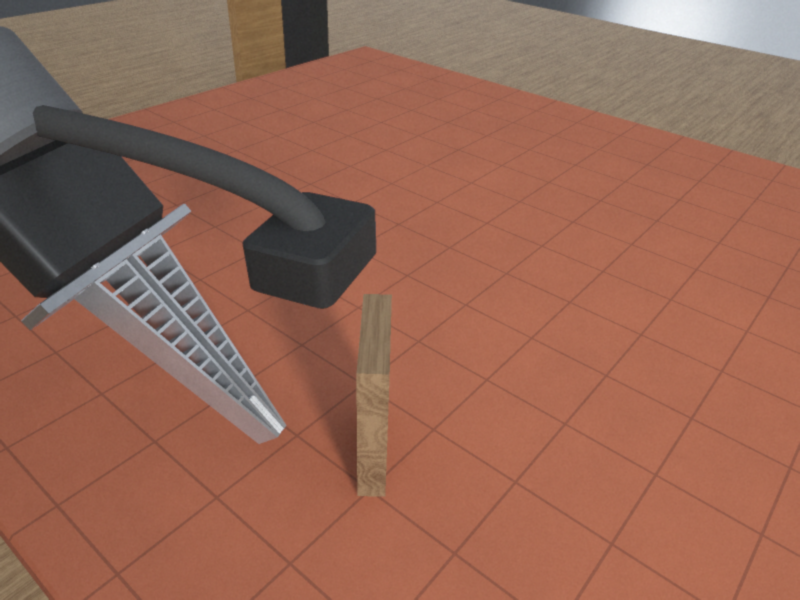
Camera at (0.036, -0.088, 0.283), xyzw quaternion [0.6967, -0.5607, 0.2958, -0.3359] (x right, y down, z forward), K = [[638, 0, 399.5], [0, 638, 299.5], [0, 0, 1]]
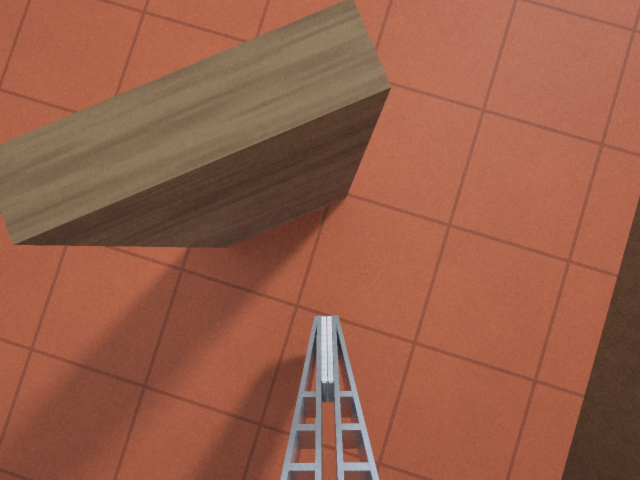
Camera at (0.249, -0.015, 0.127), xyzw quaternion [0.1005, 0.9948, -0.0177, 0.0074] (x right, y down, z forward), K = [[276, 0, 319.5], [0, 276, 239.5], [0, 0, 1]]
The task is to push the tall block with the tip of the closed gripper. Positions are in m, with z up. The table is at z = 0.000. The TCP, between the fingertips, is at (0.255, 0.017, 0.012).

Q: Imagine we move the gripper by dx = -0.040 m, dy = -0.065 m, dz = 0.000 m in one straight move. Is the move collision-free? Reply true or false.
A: true

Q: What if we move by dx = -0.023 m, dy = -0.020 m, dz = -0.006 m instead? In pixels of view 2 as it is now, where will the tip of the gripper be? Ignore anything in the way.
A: (369, 267)

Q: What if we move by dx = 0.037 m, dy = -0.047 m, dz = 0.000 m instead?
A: (218, 234)

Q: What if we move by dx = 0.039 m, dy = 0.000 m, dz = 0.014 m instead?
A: (221, 360)

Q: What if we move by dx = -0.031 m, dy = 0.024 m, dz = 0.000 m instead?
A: (411, 370)
